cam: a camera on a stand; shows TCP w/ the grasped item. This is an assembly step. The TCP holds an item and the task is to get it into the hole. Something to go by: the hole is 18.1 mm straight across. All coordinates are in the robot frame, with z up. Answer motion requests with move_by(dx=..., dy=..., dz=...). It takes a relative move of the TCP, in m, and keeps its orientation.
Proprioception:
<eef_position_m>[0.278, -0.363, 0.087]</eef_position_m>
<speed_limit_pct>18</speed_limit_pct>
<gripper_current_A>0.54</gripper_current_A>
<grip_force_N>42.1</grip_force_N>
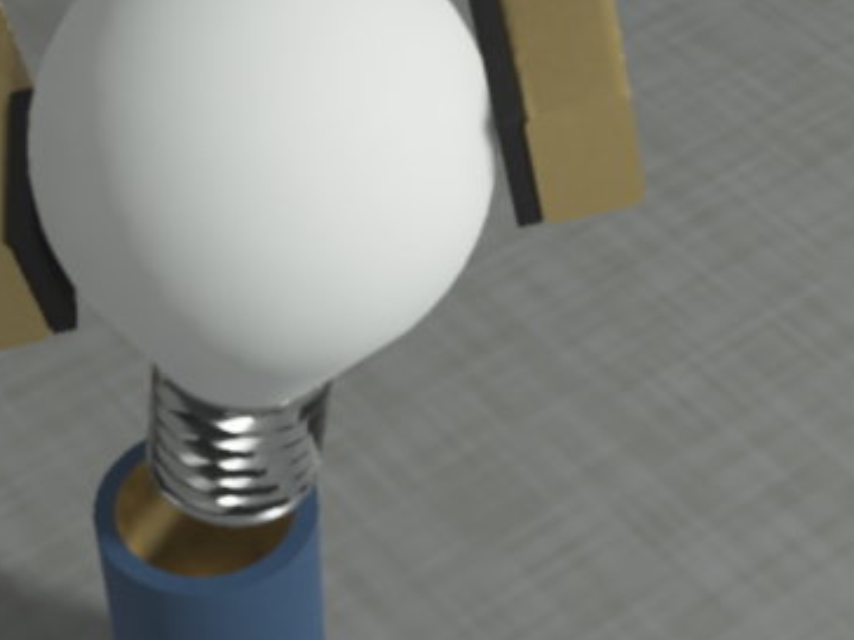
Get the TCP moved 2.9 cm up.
move_by(dx=0.000, dy=0.000, dz=0.029)
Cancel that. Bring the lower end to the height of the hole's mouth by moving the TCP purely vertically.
move_by(dx=0.000, dy=0.000, dz=-0.008)
